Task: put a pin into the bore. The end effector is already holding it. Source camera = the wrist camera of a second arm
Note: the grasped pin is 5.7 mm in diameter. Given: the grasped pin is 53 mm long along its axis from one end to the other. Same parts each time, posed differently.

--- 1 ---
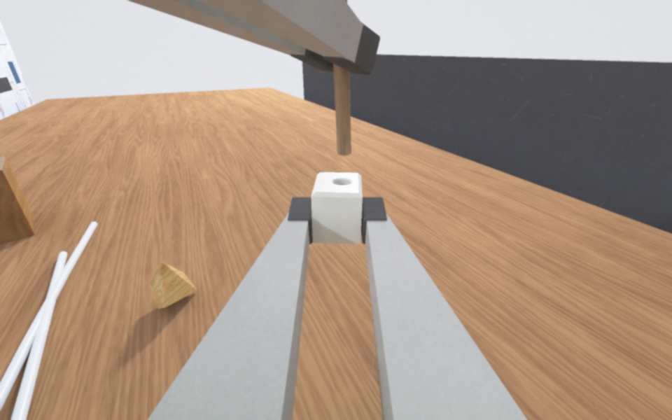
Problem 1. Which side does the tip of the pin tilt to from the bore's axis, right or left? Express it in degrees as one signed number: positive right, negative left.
3
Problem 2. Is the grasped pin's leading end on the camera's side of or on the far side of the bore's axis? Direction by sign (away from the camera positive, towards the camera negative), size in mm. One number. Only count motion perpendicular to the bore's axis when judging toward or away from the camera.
2
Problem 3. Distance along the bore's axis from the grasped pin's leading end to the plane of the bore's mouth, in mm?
11 mm

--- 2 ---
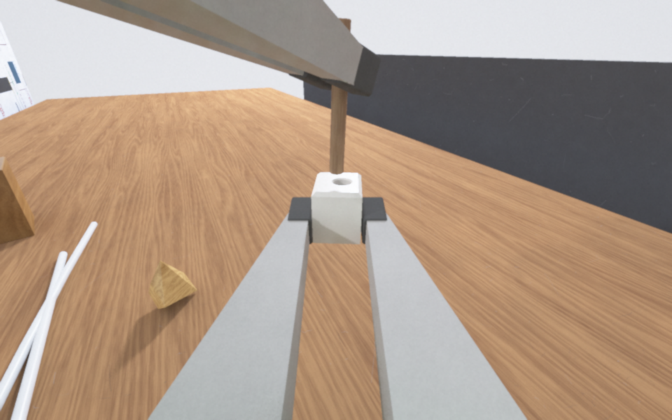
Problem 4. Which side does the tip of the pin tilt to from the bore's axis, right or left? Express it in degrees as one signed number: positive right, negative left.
-2
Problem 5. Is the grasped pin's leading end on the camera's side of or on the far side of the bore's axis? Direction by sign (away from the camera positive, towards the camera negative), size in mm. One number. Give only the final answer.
-3
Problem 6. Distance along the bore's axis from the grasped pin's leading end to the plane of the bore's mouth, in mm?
5 mm

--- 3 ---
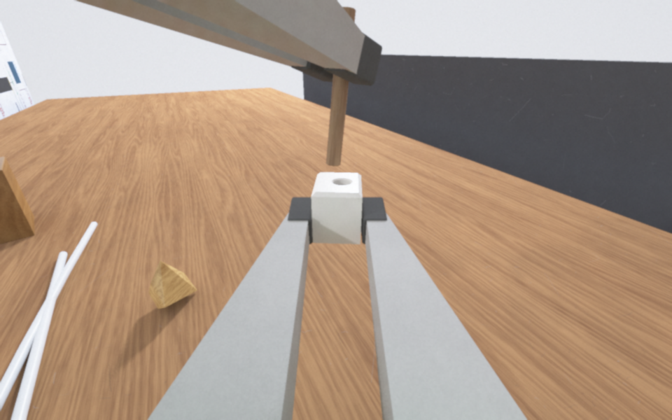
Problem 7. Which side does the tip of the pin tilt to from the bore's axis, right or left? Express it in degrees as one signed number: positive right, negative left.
-5
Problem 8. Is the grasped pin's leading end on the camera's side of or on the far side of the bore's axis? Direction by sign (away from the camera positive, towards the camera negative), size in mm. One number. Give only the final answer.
-4
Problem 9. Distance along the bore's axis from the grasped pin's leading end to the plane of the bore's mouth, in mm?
9 mm

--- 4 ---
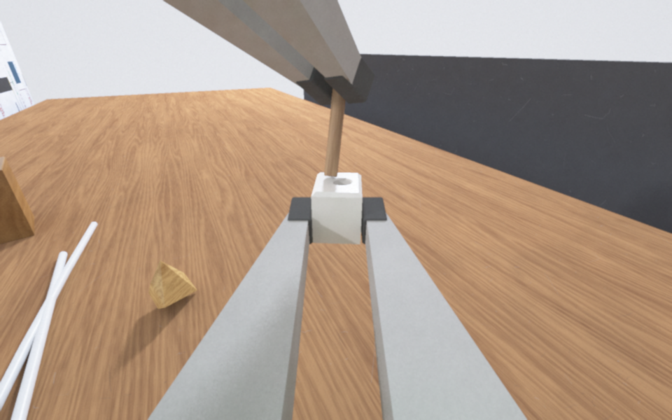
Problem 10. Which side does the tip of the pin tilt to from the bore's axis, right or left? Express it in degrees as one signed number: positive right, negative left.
-6
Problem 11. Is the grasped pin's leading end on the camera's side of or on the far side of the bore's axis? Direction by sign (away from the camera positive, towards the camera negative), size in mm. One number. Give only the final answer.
3
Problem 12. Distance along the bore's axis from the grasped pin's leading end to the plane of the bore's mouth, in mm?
1 mm

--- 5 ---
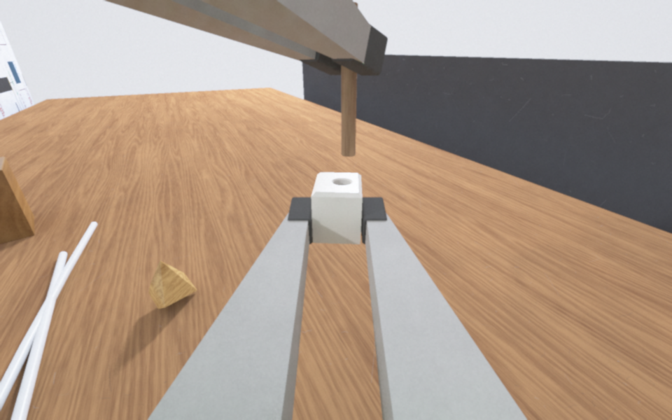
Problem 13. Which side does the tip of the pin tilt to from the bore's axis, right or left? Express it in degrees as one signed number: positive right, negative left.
1
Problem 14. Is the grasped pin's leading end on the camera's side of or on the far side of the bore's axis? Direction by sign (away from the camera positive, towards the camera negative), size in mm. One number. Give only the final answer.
3
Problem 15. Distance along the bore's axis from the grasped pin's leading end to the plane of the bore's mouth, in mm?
10 mm

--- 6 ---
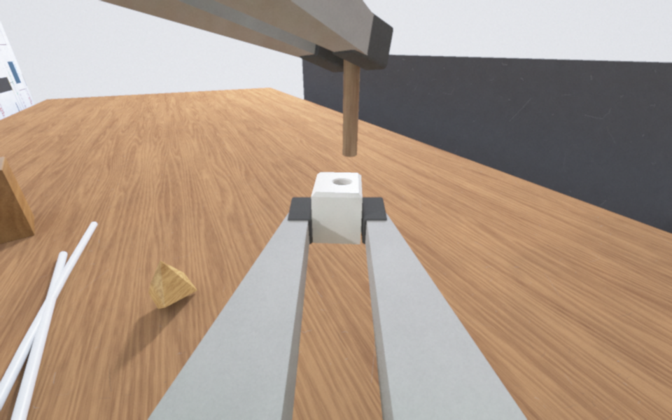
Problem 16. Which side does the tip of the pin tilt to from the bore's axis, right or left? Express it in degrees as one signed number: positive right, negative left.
0
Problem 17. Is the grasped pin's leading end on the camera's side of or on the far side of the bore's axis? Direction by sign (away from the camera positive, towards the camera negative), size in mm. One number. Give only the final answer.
-3
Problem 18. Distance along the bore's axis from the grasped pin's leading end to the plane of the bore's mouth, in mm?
12 mm

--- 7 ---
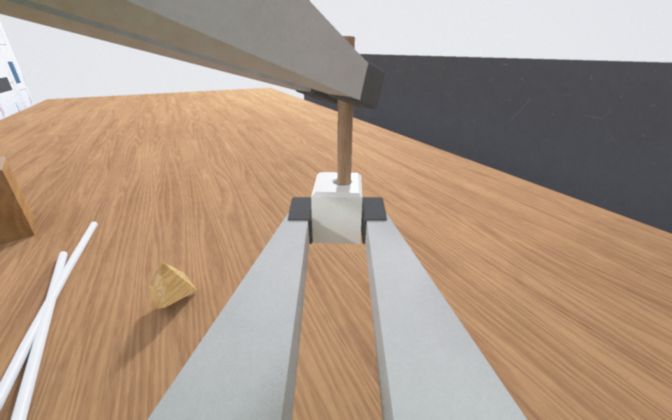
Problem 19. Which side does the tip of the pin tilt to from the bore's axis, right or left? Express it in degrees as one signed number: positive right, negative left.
0
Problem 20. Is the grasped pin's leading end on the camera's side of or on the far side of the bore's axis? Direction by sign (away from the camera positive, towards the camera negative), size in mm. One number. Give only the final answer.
-2
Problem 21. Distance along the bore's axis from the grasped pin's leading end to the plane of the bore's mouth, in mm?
0 mm

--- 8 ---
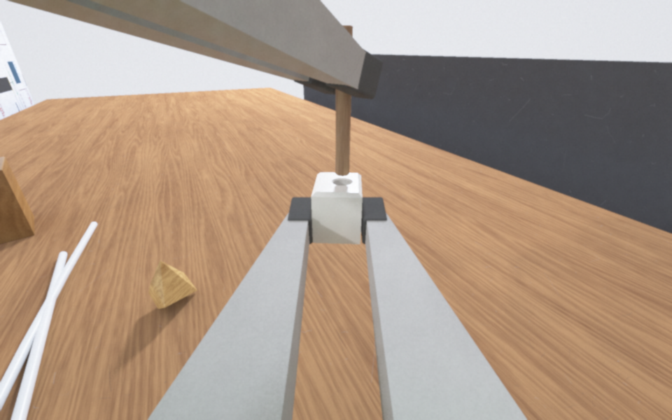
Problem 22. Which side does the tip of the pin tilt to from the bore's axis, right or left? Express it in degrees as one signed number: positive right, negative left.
0
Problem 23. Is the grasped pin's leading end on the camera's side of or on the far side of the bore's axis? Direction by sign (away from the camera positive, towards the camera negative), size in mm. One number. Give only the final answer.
0
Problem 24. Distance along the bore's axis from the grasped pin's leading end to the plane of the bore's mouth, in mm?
3 mm
